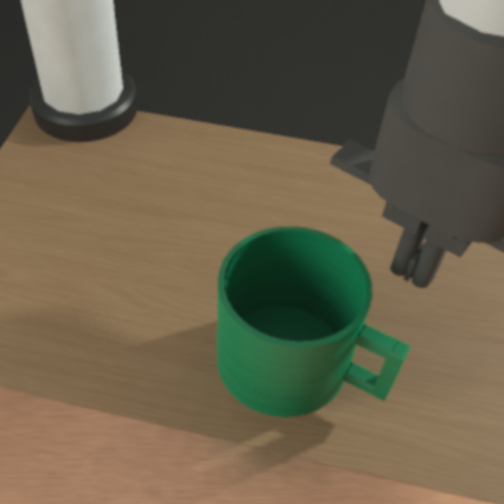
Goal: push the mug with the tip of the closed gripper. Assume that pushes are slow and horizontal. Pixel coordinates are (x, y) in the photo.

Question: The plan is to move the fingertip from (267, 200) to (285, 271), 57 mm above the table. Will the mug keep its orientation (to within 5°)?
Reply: Yes
